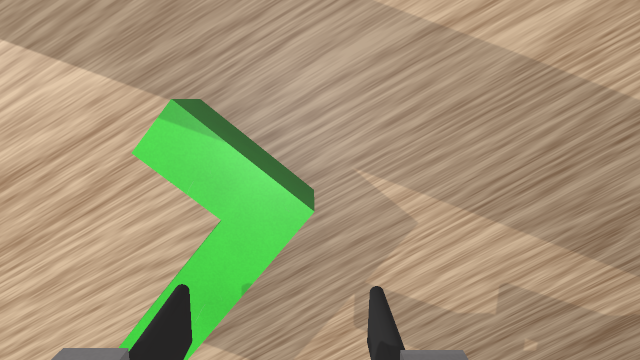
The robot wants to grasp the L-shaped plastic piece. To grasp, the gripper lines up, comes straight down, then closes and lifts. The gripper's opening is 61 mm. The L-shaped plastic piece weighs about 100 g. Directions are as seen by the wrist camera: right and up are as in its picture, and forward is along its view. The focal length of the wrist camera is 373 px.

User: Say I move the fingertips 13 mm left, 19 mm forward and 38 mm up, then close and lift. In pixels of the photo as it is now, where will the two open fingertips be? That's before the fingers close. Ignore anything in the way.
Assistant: (176, 199) and (329, 202)

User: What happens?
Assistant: It's held firmly, and lifts cleanly.

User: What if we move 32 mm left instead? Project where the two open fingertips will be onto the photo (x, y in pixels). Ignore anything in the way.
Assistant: (98, 314) and (275, 315)

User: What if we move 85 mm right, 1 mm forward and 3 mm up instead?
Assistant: (435, 303) and (607, 305)
